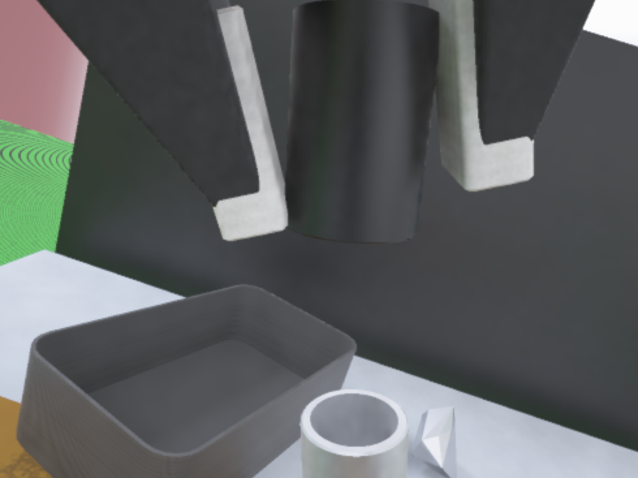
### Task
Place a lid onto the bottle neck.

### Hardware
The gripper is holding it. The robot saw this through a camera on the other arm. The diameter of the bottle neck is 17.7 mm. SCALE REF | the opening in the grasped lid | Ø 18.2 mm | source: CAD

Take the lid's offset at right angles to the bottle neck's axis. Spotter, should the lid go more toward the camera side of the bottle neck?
Yes
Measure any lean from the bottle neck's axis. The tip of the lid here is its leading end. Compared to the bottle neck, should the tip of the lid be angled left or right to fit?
Right.
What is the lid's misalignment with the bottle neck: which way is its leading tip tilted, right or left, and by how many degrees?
Left, 5 degrees
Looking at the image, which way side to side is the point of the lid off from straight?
Left
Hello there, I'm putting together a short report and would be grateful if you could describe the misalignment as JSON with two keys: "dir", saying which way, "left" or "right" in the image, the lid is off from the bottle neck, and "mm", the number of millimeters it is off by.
{"dir": "left", "mm": 0.6}
